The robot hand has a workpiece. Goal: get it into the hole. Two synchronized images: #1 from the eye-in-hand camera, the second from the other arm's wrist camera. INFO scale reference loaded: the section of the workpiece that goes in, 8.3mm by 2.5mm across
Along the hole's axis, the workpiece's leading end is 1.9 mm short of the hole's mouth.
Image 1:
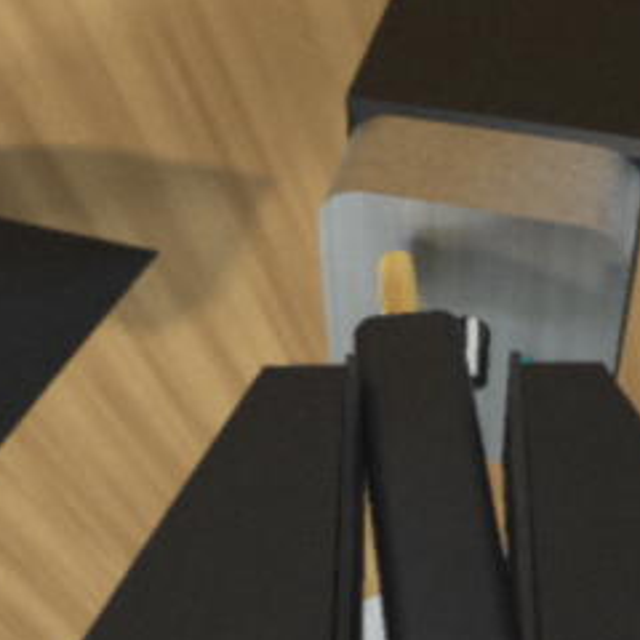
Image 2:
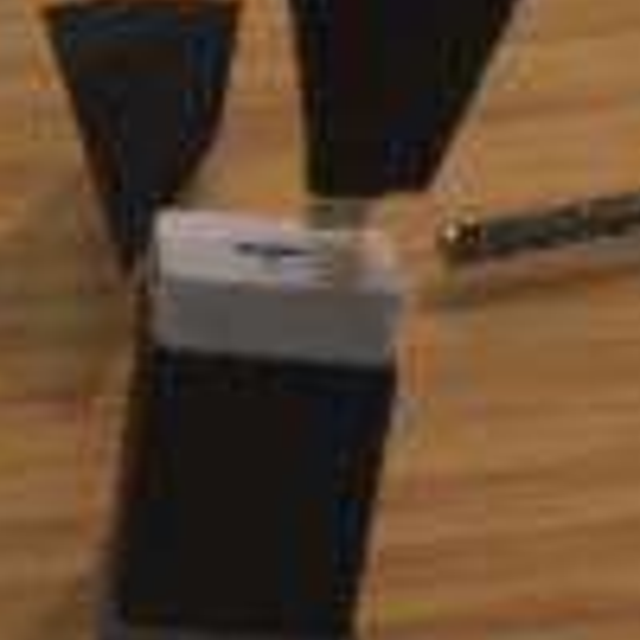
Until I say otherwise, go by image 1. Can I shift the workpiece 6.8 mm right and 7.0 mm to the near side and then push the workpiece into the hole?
Not yet. That move goes the wrong way. Swing the workpiece's back end 19.2° left and 4.2° to the far side, pivoting on its tip. Shift the workpiece 6.8 mm right and 7.0 mm to the far side. Then slide it straight in.

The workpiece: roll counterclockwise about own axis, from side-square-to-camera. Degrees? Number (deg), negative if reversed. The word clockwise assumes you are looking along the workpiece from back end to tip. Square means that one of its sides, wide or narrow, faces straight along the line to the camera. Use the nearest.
-4.9
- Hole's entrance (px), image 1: [470, 354]
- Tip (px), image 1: [396, 288]
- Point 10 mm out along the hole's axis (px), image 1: [443, 453]
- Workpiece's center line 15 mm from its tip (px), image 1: [420, 448]
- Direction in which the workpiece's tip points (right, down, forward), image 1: [-0.12, -0.75, 0.65]
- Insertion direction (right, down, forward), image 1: [0.22, -0.74, 0.63]
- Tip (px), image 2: [335, 225]
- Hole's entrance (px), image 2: [269, 250]
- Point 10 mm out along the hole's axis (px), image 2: [281, 171]
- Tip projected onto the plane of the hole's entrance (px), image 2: [332, 240]
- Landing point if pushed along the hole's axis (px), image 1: [402, 271]

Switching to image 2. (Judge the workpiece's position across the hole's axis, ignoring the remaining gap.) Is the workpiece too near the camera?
No

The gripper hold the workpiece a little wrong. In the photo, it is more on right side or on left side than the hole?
Right side
